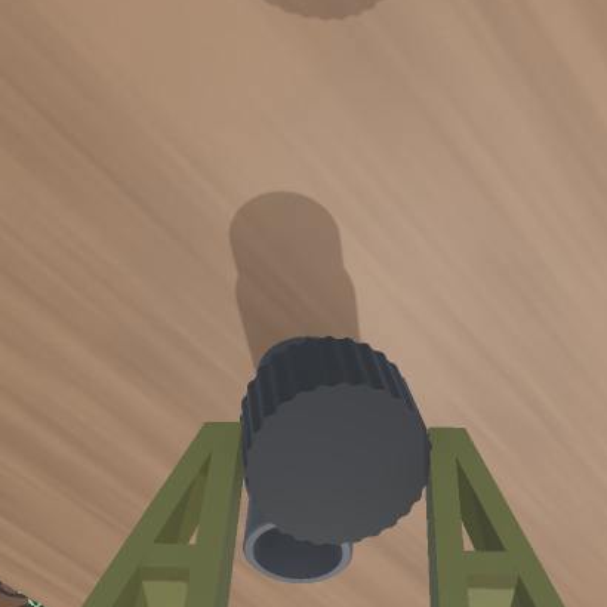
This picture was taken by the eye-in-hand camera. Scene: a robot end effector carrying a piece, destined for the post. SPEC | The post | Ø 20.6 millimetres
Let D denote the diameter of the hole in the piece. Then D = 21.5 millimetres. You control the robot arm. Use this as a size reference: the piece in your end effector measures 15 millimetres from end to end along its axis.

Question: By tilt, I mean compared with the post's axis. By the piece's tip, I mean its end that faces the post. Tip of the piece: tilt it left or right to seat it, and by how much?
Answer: Right by 8°
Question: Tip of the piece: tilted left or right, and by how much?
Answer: Left by 8°
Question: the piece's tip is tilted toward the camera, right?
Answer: no
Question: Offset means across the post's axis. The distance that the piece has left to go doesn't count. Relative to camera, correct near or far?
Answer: Far
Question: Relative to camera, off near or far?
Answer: Near
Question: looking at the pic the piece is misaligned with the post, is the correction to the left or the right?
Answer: to the left
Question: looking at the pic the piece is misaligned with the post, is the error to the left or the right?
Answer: to the right
